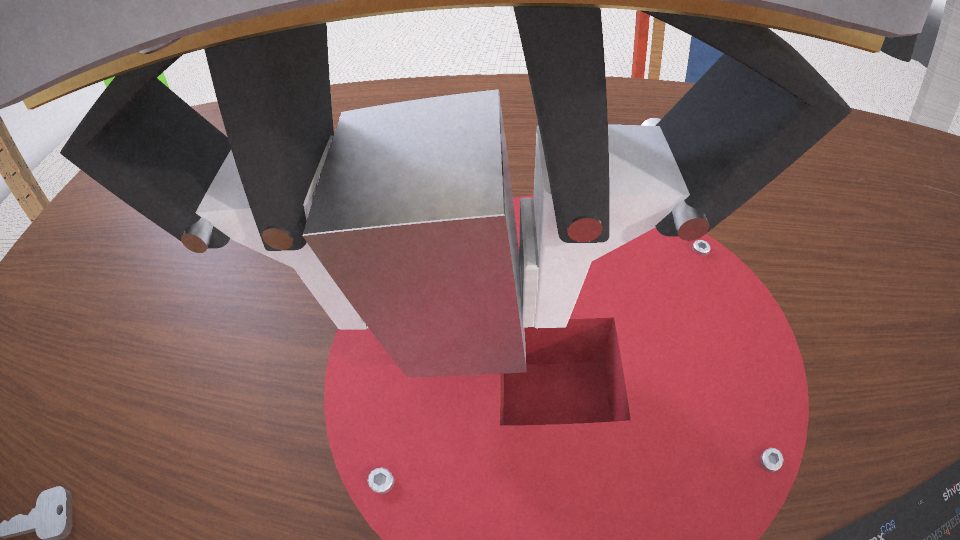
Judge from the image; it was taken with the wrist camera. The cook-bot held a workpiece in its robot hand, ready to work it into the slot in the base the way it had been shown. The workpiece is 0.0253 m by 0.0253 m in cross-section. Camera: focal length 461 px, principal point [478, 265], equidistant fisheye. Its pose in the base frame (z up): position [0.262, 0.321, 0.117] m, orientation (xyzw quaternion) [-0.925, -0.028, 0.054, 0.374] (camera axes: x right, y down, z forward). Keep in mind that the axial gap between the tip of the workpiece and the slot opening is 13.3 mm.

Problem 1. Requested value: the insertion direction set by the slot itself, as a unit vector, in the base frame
[0.00, 0.00, -1.00]
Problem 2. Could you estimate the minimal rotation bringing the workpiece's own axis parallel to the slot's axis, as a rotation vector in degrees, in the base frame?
[-10, 3, 0]
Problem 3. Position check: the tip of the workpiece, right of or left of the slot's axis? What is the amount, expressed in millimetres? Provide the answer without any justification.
Left, 21.5 mm
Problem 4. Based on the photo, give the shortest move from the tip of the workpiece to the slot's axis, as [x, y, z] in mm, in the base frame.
[21.8, -3.1, 0.0]
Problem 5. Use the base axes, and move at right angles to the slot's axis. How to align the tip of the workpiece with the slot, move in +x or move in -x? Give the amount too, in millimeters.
+x, 21.8 mm
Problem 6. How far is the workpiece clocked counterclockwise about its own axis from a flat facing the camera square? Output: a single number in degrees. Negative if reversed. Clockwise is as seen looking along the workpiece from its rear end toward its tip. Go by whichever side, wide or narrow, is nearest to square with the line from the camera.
-18
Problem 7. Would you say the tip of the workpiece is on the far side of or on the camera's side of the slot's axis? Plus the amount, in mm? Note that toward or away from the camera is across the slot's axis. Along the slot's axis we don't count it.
Far side, 4.4 mm
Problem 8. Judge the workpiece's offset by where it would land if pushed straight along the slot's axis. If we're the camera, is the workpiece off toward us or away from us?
away from us
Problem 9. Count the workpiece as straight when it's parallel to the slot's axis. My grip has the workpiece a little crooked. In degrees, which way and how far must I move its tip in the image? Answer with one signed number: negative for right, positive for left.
3°
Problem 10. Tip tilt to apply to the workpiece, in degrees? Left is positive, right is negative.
+3°
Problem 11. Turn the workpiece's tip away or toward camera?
toward
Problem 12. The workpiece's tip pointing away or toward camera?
away
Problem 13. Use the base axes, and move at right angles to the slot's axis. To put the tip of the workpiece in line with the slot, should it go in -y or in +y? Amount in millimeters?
-y, 3.1 mm
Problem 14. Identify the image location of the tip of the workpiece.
[466, 321]
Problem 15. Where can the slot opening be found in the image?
[562, 368]
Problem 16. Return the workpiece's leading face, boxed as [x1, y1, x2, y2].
[406, 269, 526, 377]
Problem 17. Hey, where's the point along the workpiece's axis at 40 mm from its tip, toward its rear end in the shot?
[423, 198]
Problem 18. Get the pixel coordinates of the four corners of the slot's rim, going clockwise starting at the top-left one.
[501, 320], [613, 317], [630, 420], [499, 425]
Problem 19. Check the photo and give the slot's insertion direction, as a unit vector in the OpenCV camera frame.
[0.08, 0.70, 0.71]
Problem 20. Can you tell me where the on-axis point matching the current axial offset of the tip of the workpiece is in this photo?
[566, 335]
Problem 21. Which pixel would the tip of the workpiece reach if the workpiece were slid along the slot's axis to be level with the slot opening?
[471, 354]
